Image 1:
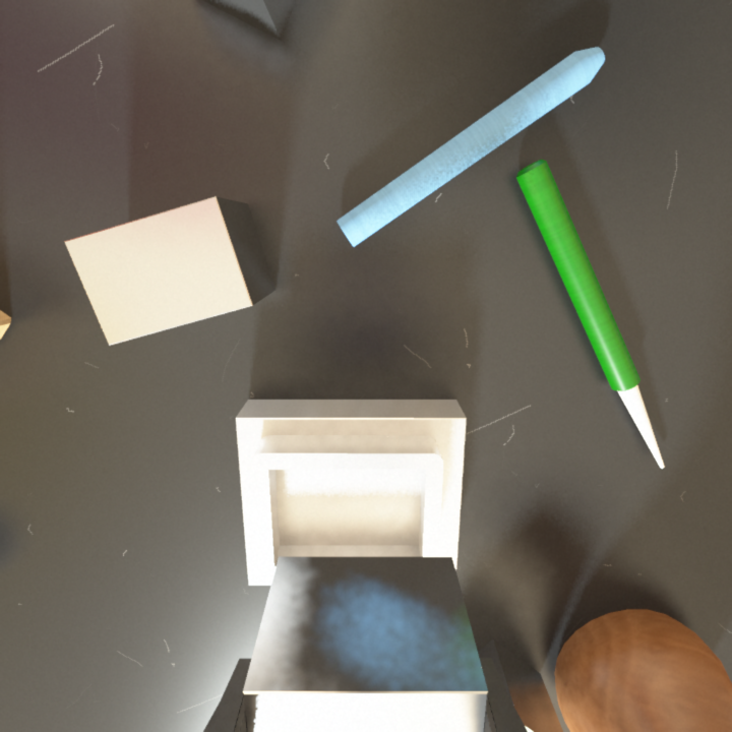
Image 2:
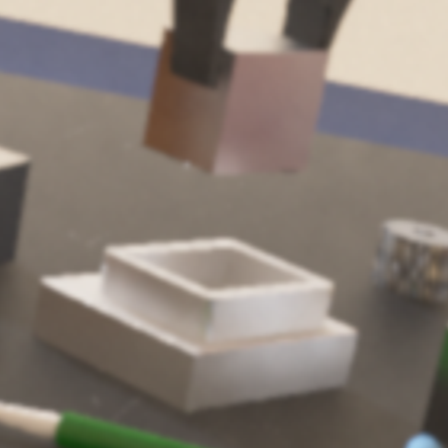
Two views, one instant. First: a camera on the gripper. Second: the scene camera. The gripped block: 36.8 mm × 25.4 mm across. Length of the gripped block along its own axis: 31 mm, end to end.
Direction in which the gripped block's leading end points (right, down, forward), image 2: [-0.21, 0.88, 0.42]
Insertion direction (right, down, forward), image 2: [-0.21, 0.88, 0.42]
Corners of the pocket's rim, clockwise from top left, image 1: [268, 469], [426, 469], [422, 567], [273, 566]
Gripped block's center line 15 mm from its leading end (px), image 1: [365, 665]
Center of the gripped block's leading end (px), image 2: [224, 159]
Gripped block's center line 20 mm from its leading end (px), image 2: [240, 82]
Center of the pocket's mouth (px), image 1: [347, 519]
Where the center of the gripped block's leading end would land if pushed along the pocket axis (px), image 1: [365, 525]
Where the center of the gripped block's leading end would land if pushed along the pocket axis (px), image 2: [203, 266]
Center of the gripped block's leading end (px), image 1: [365, 605]
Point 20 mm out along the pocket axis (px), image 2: [236, 194]
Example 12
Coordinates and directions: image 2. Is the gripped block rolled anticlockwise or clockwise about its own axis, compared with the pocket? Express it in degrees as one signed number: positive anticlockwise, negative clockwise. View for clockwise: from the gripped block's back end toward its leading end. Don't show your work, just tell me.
0
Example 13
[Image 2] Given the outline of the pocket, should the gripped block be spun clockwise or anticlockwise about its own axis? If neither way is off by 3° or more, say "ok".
ok
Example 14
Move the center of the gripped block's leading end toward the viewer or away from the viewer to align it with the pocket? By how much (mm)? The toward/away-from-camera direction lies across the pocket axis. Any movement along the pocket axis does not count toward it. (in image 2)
2.5 mm away
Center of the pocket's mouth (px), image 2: [221, 267]
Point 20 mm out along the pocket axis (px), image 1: [344, 569]
